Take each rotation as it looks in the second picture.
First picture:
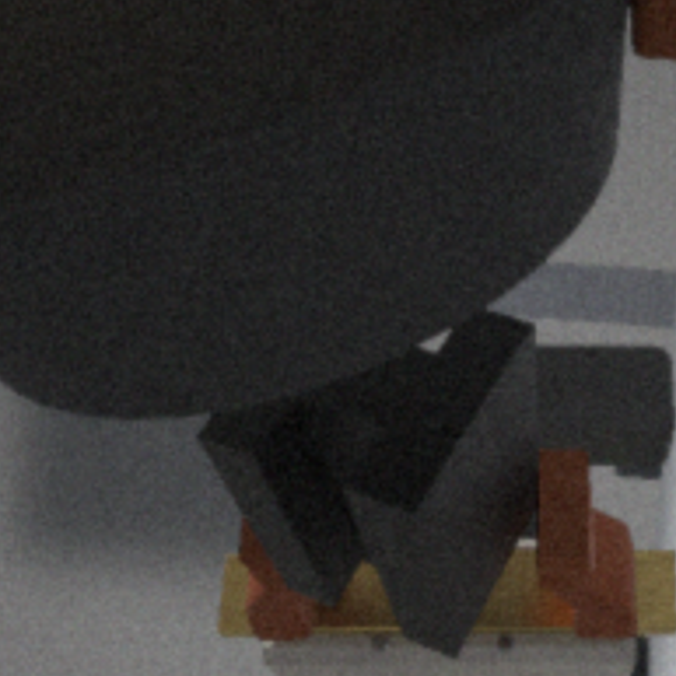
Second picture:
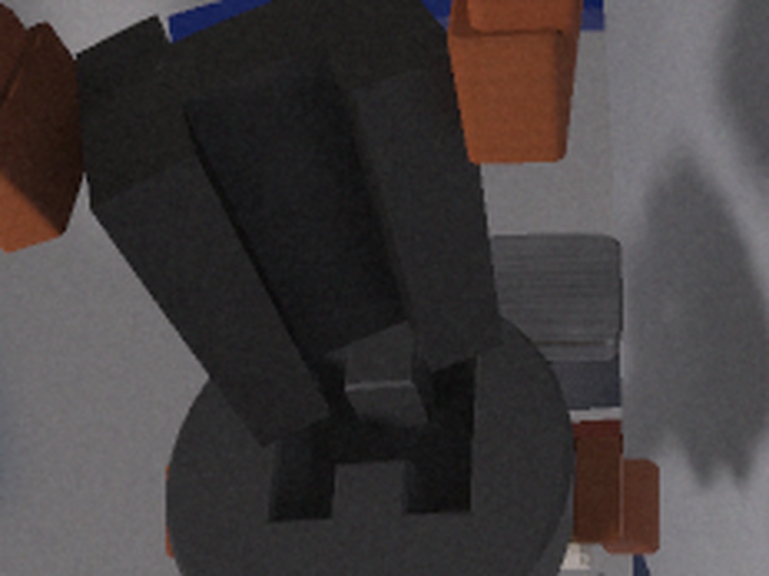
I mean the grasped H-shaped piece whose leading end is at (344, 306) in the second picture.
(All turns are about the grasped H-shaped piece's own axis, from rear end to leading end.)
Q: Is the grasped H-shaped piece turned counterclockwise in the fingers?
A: Yes
